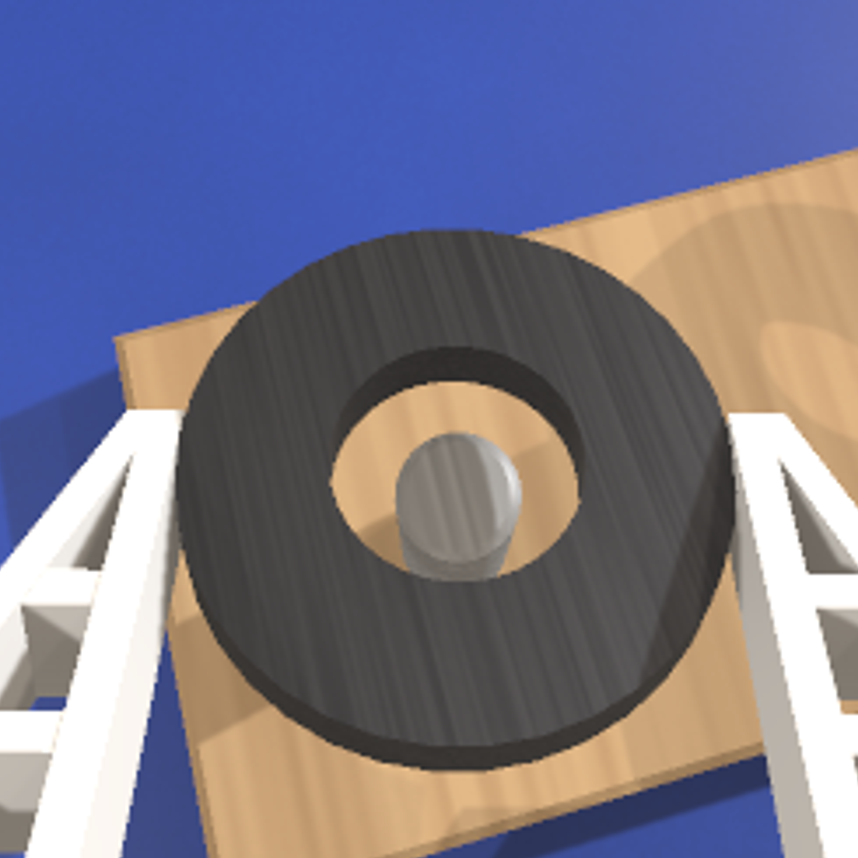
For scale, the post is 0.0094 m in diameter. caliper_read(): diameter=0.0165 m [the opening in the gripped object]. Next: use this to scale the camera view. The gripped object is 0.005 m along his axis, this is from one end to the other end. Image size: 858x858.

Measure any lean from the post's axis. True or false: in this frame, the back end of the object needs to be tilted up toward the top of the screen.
False

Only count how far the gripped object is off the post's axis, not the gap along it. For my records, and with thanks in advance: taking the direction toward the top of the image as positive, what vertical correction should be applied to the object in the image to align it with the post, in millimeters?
+2 mm
